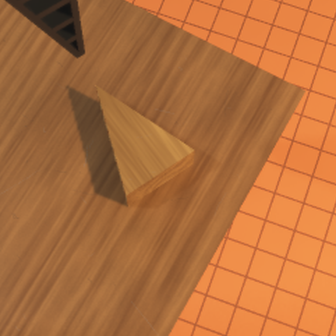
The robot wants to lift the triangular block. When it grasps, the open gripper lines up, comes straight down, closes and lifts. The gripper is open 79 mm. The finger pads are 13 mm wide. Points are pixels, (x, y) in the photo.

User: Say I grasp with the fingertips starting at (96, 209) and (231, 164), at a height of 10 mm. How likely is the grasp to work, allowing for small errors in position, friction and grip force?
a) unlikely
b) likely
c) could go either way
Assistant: c
